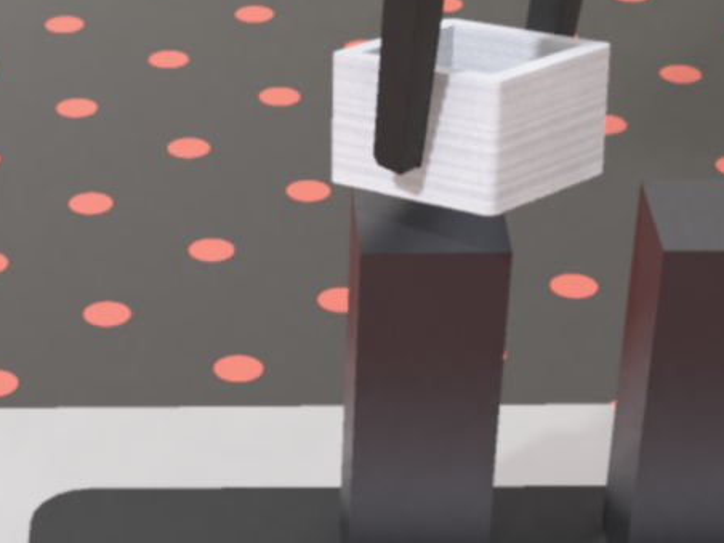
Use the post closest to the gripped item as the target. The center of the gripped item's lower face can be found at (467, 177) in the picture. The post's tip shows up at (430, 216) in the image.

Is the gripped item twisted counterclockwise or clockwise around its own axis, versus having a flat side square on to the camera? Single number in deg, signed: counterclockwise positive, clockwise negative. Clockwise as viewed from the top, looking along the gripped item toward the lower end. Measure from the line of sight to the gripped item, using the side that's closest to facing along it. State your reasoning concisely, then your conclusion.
Across its lower end, its midline runs from (388, 161) to (550, 194)
Square to the camera, that would run from (368, 176) to (567, 179)
So it's rolled about 35° clockwise
Answer: -35
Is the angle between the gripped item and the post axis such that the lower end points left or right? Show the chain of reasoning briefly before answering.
Lower end at (467, 177)
10 mm back along its center line: (469, 113)
If it were straight, that would be at (471, 118)
The difference has a component of 1.9 px left
At about 6.65 px/mm, that's 1.9 / 6.65 = 0.3 mm
Its top leans asin(0.3 / 10) = 2° that way, so its lower end points right
Answer: right
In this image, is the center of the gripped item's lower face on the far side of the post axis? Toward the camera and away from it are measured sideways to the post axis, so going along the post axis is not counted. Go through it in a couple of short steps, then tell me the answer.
Lower end at (467, 177), post at (430, 216)
Gap along the axis ≈ 6.5 mm
Pushed straight on, it lands at (464, 215)
Its miss has a component of 3.0 px away from the camera
Scale that way ≈ 3.05 px/mm
Offset = 3.0 / 3.05 = 1.0 mm
Answer: yes
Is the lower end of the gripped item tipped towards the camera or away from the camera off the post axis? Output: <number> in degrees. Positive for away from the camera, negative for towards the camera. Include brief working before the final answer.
If it were straight, the gripped item would be seen about 63° from end-on
It's seen about 74° from end-on
Its top leans 74 - 63 = 11° away from the camera, so its lower end points towards the camera
Answer: -11
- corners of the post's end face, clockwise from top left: (352, 183), (497, 181), (512, 252), (360, 253)
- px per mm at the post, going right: 6.5
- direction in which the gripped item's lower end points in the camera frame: [0.03, 0.91, 0.41]
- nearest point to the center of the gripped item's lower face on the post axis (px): (432, 179)
